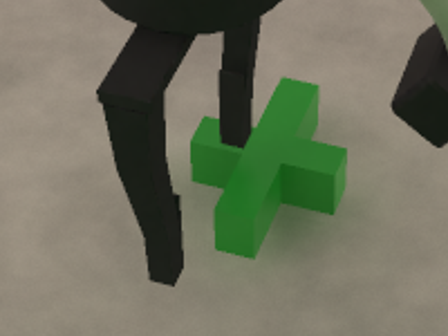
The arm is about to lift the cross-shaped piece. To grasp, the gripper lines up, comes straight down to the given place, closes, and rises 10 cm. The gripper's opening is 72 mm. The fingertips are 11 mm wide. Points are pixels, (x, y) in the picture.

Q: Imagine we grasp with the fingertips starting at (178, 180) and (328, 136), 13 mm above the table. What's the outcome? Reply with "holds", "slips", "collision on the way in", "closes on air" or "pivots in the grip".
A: holds
